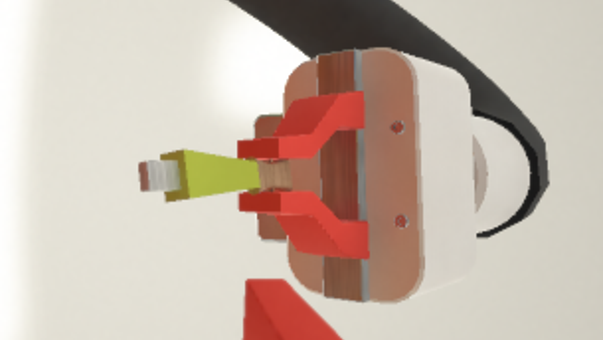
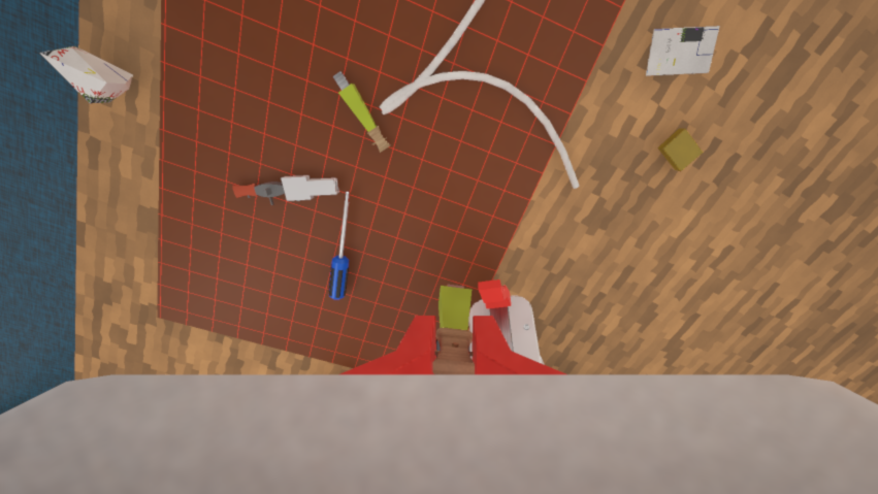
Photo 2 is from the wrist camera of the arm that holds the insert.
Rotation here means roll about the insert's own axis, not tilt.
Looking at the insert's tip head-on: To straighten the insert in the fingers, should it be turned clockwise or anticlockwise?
Clockwise
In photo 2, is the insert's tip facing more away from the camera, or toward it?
Away
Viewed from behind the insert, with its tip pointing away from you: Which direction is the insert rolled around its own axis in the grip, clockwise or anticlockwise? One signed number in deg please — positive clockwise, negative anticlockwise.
7
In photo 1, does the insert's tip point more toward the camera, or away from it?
Toward
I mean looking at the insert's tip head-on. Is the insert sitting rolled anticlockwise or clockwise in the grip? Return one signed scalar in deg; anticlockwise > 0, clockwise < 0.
7
